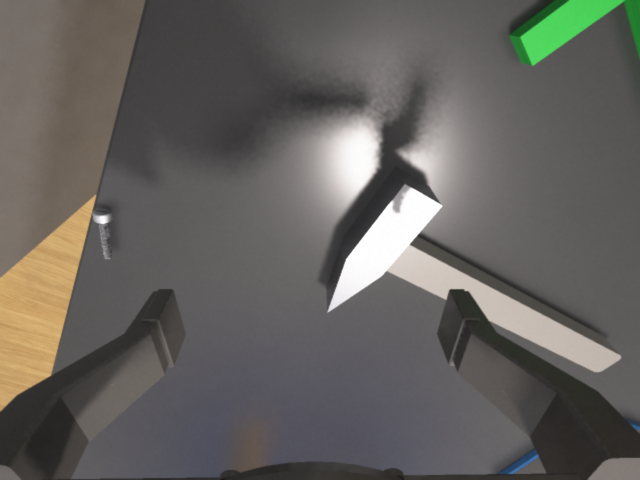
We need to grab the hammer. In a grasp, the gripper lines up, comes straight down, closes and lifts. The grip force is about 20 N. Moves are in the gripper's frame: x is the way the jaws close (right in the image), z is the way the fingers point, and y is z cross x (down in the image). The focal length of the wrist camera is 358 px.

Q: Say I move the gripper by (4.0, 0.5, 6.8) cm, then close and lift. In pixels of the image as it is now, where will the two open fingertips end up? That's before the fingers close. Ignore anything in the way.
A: (290, 233) and (473, 233)

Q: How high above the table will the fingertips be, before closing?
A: 1.6 cm

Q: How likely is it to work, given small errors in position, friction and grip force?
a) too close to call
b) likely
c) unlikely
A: b

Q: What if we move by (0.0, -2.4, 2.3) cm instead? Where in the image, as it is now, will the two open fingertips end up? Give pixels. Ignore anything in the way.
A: (186, 230) and (437, 231)

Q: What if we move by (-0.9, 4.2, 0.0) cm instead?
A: (179, 378) and (405, 377)

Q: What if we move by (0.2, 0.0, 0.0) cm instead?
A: (185, 312) and (446, 312)

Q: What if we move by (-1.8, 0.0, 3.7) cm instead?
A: (167, 257) and (383, 257)
